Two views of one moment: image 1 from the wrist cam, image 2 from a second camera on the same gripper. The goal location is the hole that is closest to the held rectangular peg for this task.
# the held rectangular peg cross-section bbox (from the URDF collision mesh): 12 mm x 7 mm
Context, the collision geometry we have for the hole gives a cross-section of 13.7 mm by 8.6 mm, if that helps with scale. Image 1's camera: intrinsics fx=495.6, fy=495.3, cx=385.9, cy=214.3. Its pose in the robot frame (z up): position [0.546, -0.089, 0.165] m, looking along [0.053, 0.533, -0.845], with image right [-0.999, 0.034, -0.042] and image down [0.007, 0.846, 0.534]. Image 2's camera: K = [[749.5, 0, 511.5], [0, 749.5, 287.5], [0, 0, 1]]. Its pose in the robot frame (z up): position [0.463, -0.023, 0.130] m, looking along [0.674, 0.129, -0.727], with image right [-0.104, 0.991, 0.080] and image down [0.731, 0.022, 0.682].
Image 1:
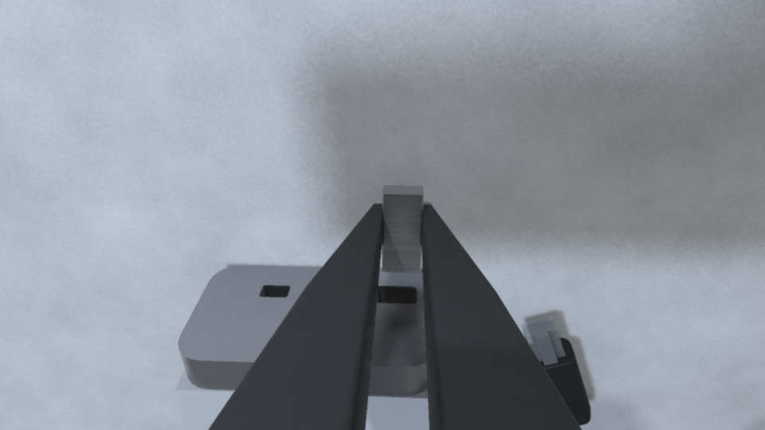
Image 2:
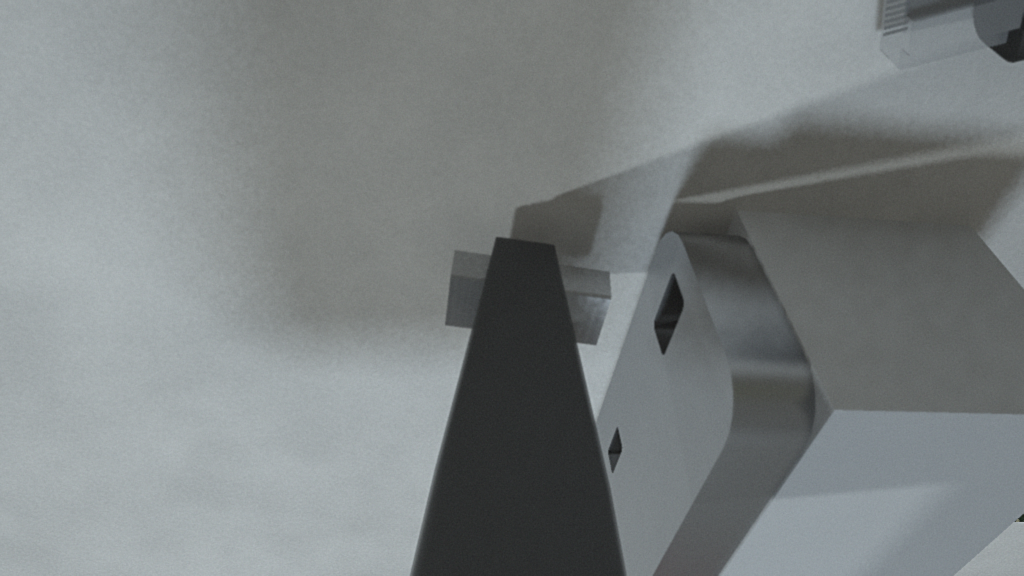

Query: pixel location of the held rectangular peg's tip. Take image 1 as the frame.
[401, 266]
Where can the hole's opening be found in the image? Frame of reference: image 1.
[396, 294]
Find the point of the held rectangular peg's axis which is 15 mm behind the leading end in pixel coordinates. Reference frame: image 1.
[402, 224]
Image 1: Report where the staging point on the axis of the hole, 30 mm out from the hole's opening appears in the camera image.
[397, 218]
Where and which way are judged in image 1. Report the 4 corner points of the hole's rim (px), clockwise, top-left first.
[376, 285], [416, 286], [417, 304], [375, 302]
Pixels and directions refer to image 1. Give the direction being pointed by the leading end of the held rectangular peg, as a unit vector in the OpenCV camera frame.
[-0.01, 0.91, 0.42]
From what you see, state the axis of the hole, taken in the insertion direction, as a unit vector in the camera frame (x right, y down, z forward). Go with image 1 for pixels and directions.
[0.00, 0.85, 0.53]
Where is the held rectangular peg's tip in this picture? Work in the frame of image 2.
[602, 308]
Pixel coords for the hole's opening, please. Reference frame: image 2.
[668, 314]
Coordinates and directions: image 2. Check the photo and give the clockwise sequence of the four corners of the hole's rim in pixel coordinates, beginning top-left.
[673, 269], [685, 303], [663, 358], [652, 324]
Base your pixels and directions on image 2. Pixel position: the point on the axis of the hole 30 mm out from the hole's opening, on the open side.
[499, 307]
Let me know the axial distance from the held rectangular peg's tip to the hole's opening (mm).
12.4
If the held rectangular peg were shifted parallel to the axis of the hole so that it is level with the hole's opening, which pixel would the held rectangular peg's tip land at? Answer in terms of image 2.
[671, 311]
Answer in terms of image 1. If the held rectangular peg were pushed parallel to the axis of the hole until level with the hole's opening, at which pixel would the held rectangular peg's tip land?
[400, 296]
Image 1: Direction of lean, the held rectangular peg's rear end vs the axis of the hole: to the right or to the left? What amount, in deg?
0°
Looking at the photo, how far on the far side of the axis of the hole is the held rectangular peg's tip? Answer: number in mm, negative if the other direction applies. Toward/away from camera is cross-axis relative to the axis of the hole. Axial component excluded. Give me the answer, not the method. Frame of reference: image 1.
-0.8
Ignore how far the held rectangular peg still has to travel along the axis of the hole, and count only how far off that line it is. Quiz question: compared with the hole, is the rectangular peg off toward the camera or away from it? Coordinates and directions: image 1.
Toward it
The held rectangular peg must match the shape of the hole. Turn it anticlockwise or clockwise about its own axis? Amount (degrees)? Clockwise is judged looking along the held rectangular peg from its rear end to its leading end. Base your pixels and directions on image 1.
0°
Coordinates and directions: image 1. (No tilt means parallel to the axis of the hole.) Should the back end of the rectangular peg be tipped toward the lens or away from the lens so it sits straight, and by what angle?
Toward the lens, 7°
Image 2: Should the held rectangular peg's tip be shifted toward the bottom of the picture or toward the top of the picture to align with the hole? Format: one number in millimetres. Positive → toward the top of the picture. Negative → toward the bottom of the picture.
-0.5
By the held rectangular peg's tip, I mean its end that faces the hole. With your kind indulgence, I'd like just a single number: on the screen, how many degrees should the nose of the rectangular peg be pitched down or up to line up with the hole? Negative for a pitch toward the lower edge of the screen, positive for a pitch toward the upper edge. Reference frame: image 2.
+5°
